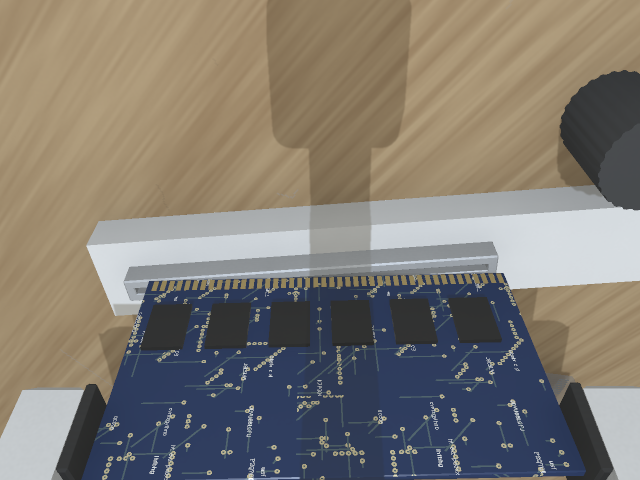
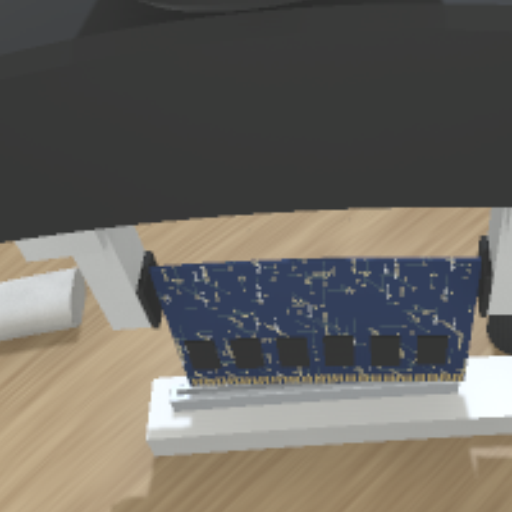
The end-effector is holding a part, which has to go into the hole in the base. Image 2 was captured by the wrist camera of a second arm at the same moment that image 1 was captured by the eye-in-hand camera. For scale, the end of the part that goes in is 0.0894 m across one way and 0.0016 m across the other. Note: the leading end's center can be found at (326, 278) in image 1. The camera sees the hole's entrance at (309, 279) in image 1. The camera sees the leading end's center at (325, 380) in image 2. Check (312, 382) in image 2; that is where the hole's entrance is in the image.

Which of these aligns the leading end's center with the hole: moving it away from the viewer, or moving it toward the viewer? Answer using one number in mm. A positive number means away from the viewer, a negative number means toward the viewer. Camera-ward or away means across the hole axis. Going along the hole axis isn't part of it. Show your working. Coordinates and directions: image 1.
Image 1: leading end at (326, 278), hole at (309, 279)
Image 2: leading end at (325, 380), hole at (312, 382)
Let g be the gap along the axis, d the offset away from image 1's camera, and s the offset to the right in image 1
s ≈ 4.2 mm
In image 1 it looks -0.2 mm out along the axis: 0.66 g + 0.75 d - 0.02 s = -0.2
In image 2 it looks -0.2 mm out along the axis: 0.6 g - 0.79 d - 0.13 s = -0.2
Solving: g = 0.2 mm, d = -0.3 mm
Answer: +0.3

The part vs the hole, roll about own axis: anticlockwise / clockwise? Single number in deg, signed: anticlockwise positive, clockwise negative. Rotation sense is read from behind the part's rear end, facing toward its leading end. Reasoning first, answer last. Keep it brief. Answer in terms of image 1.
Across its leading end, its midline runs from (158, 282) to (494, 274)
Matched to the hole, that would run from (160, 290) to (495, 267)
So it's rolled about 3° clockwise
Answer: -3

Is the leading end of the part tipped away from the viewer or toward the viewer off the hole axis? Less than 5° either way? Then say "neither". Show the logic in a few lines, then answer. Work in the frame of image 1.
If it were straight, the part would be seen about 41° from end-on
It's seen about 41° from end-on
Its rear end leans 41 - 41 = 0°
Answer: neither
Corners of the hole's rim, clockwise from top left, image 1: (141, 288), (480, 265), (480, 270), (143, 293)
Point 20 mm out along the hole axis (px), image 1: (309, 338)
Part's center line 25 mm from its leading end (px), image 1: (329, 354)
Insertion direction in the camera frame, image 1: [-0.01, -0.60, 0.80]
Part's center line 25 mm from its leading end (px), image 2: (319, 330)
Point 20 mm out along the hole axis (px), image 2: (307, 342)
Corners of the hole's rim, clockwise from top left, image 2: (182, 389), (444, 372), (445, 376), (182, 394)
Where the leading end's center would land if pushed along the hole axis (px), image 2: (325, 381)
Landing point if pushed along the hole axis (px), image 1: (326, 278)
